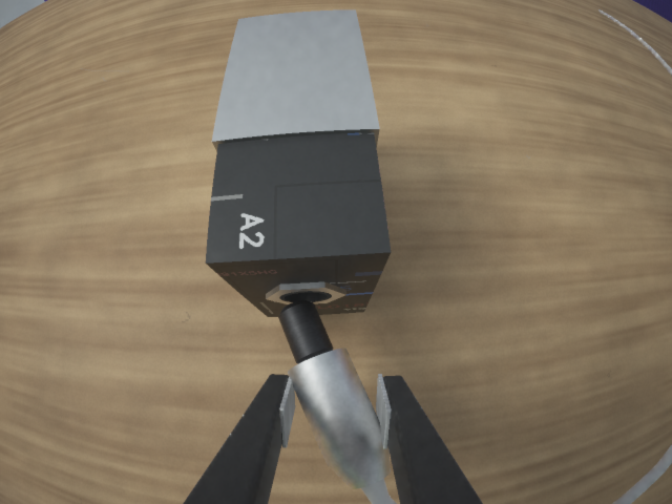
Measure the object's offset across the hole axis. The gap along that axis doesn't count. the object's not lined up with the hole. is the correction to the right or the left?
to the right

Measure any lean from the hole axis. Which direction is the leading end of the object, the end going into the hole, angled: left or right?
left

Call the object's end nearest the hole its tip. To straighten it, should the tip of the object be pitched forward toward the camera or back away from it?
The tip should be pitched forward toward the camera.

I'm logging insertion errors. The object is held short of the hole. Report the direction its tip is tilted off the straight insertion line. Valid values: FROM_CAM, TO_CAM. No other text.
FROM_CAM

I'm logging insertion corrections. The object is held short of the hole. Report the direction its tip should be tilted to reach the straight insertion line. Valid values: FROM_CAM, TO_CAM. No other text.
TO_CAM

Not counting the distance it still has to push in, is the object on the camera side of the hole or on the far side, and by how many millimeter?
On the far side, 3.8 mm.
